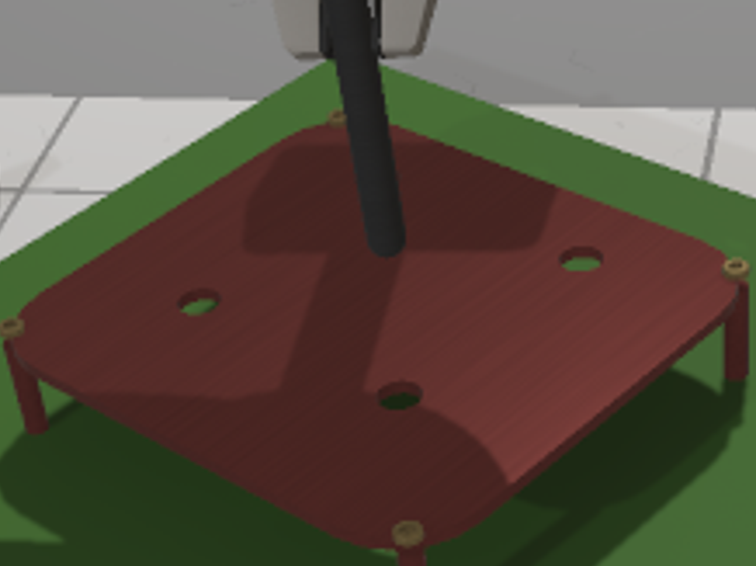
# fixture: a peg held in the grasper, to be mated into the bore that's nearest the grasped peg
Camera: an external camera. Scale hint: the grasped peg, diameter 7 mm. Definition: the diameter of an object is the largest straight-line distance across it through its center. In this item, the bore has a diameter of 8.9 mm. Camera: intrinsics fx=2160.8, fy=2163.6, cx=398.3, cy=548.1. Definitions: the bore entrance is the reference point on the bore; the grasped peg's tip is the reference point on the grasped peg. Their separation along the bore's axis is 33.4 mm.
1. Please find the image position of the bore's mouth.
(399, 395)
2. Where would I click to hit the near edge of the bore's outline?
(401, 409)
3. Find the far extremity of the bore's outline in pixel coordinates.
(397, 381)
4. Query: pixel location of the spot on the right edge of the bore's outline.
(423, 392)
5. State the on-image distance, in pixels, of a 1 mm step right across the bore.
5.4
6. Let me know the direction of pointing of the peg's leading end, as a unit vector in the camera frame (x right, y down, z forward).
[0.13, 0.69, 0.71]
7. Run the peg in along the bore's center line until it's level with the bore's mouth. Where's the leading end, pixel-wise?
(407, 405)
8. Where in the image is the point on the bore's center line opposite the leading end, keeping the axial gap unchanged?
(380, 243)
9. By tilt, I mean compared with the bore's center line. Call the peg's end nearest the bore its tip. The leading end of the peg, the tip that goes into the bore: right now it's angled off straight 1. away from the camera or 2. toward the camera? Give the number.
1
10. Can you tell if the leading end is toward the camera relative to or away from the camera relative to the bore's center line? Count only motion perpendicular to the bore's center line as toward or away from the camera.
toward
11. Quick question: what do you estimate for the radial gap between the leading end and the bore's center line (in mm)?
3.5
